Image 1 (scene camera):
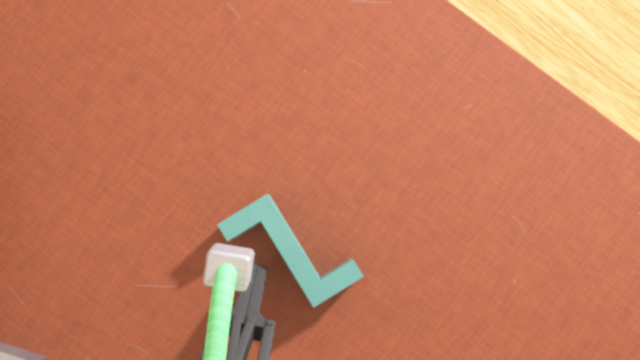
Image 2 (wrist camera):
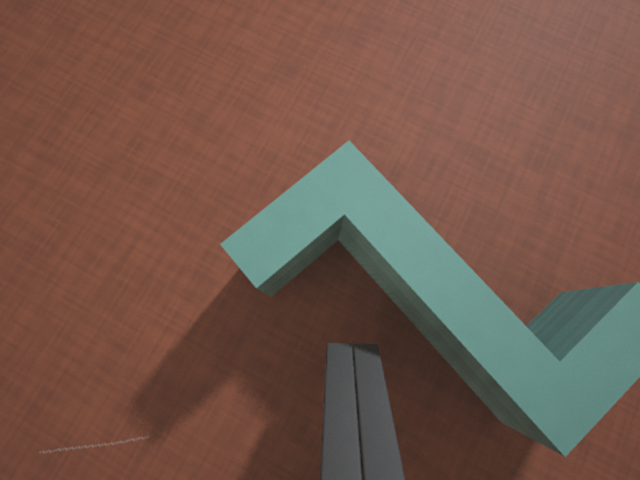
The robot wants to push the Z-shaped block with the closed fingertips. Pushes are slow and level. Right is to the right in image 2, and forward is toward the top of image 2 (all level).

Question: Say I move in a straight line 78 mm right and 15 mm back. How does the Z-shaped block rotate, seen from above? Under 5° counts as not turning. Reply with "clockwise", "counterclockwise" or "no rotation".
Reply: counterclockwise

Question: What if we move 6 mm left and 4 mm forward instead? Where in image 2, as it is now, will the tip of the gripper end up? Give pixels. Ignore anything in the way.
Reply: (330, 351)

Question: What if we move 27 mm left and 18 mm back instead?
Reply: (262, 426)

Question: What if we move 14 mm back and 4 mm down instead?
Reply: (350, 410)

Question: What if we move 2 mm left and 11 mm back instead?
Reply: (344, 404)

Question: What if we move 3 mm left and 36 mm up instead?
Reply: (349, 382)

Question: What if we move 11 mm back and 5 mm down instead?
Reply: (349, 398)

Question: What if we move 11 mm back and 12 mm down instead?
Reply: (348, 396)
